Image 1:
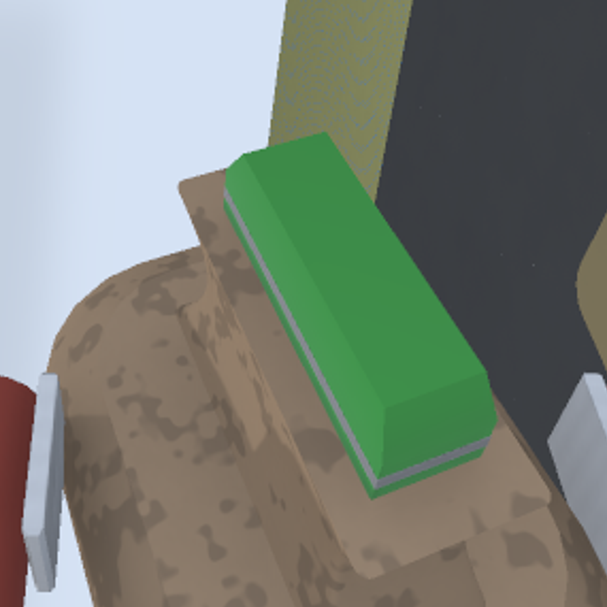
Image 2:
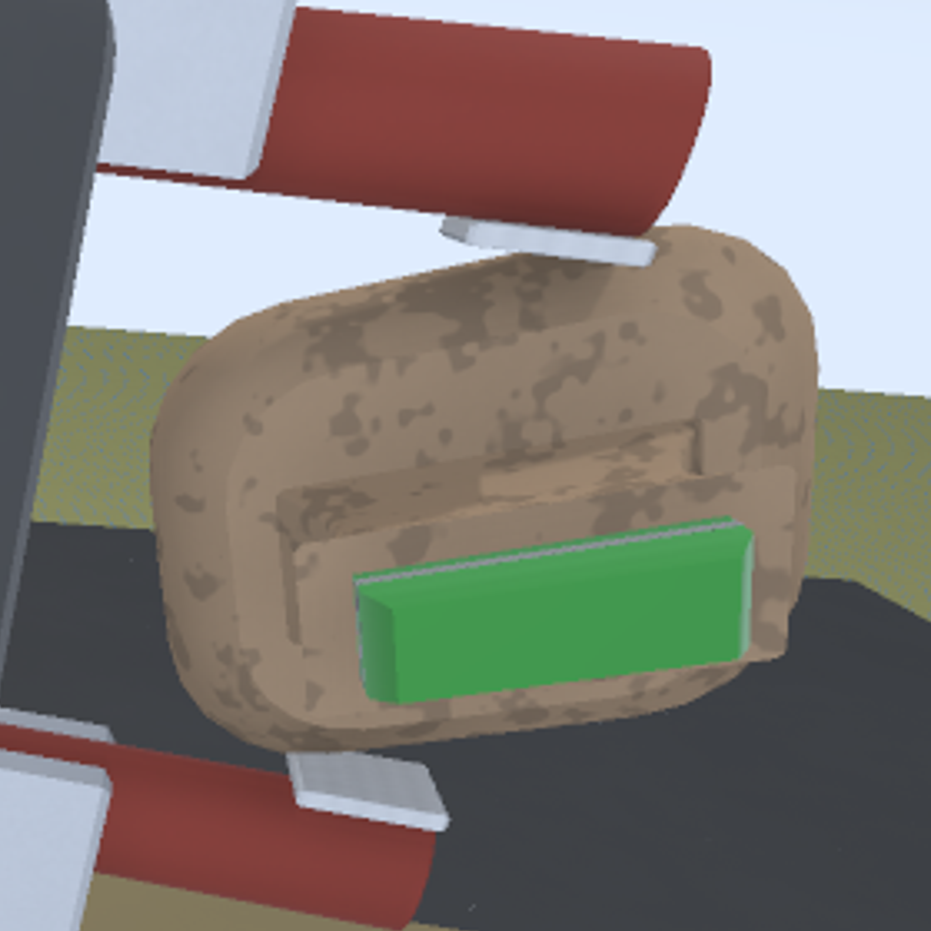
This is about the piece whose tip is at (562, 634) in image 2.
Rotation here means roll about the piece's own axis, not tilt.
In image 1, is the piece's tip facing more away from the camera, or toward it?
toward
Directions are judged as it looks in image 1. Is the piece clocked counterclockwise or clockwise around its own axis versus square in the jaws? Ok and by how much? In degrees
counterclockwise, 19 deg
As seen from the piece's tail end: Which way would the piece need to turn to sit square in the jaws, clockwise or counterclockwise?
counterclockwise
